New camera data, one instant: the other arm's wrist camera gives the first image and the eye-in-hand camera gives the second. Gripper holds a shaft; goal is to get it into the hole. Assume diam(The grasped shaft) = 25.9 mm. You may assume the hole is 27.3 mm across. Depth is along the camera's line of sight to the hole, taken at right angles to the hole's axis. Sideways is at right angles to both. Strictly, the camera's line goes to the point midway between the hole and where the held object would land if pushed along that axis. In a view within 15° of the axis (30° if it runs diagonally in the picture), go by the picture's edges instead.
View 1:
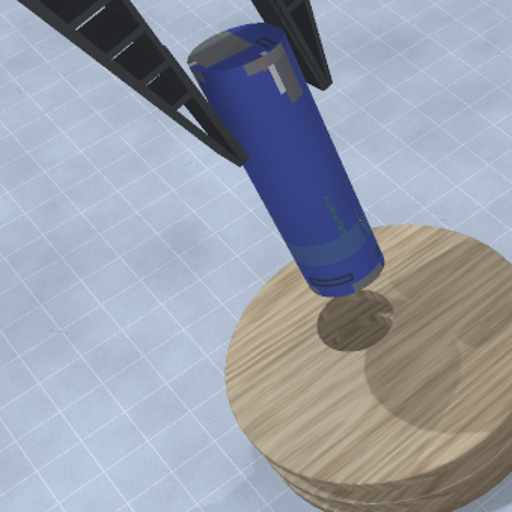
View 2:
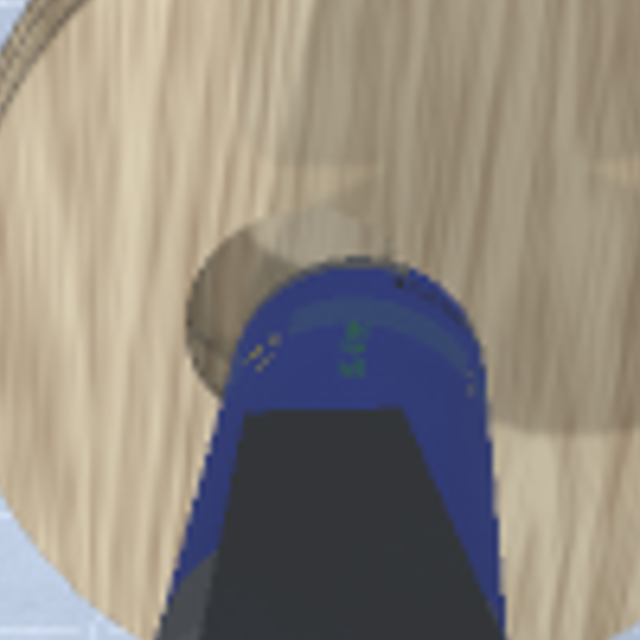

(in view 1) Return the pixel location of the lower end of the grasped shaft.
(346, 270)

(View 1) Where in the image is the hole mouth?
(355, 320)

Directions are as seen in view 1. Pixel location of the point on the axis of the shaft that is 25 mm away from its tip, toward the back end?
(314, 206)

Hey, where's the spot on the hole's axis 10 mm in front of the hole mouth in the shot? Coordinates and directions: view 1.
(346, 302)

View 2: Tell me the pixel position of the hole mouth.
(302, 321)

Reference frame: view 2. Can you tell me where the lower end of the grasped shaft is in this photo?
(358, 377)

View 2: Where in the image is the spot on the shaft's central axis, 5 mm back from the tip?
(357, 395)

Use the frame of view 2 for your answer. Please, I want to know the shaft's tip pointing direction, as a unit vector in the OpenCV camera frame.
[0.09, -0.20, 0.98]

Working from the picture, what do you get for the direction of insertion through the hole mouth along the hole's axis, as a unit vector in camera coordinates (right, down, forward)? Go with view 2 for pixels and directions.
[-0.11, -0.26, 0.96]

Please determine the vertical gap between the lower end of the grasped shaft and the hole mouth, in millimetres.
24

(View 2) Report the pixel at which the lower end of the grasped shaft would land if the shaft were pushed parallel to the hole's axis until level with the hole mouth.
(322, 288)

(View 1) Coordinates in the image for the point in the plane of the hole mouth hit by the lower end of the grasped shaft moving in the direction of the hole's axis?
(367, 316)

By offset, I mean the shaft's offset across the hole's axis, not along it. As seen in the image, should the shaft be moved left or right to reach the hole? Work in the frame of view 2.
Left

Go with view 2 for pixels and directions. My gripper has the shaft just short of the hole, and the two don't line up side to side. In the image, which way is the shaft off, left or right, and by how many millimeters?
Right, 3 mm

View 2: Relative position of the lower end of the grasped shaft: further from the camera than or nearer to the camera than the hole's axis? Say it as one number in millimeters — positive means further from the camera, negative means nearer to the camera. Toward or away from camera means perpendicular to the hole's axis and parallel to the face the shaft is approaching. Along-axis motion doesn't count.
-3

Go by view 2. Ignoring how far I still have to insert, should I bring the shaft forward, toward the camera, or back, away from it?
I should bring it back.

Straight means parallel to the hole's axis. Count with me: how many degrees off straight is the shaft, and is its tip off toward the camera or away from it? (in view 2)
8 degrees, away from the camera.

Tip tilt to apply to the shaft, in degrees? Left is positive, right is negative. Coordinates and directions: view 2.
+10°
